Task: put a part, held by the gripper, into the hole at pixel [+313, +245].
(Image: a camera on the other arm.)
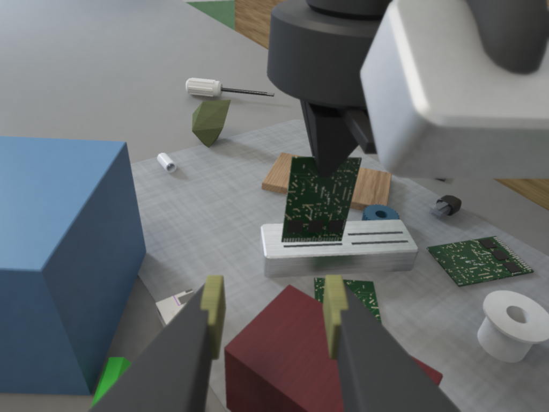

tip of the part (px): (311, 241)
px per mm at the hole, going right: 1.4
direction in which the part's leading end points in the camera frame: [-0.08, 0.80, 0.60]
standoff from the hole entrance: 11 mm
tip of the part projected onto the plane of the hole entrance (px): (309, 253)
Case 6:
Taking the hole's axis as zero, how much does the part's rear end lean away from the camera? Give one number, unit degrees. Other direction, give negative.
-1
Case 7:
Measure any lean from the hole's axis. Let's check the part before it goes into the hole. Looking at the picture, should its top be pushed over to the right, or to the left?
Left
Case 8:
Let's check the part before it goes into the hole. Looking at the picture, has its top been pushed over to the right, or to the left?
Right
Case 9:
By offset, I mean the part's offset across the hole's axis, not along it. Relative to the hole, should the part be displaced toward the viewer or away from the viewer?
Away from the viewer
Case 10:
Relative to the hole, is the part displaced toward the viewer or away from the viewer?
Toward the viewer
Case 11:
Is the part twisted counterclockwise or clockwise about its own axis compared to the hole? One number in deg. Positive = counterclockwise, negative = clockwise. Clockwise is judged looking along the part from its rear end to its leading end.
0
